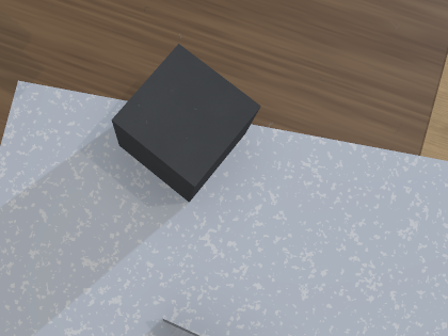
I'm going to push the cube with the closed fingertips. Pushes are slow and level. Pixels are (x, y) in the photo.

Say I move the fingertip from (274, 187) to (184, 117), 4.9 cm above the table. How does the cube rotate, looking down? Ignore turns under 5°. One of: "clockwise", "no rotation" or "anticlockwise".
no rotation
